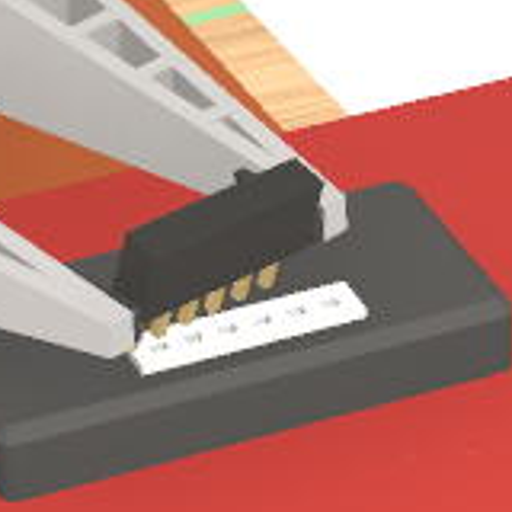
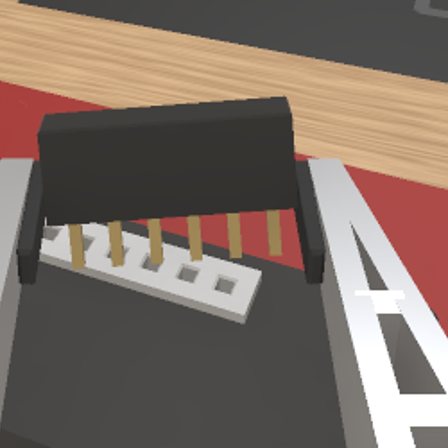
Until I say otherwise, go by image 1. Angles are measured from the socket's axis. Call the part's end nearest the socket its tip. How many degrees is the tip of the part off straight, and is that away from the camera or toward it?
8°, away from the camera
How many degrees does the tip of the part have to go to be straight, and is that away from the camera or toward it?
8°, toward the camera
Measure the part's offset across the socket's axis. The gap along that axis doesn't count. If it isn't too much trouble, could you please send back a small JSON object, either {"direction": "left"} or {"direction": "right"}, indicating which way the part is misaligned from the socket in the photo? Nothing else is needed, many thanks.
{"direction": "left"}
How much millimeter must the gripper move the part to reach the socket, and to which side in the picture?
6.3 mm to the right
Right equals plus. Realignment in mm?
6.3 mm
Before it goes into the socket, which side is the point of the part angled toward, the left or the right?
It's angled toward the left.
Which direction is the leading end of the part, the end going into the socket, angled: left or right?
left
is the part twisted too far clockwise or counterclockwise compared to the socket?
counterclockwise
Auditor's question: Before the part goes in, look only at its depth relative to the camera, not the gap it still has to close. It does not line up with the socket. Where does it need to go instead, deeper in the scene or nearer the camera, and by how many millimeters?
Deeper in the scene, 1.5 mm
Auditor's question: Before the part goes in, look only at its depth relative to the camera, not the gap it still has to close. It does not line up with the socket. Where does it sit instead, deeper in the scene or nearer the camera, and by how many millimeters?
Nearer the camera, 1.5 mm
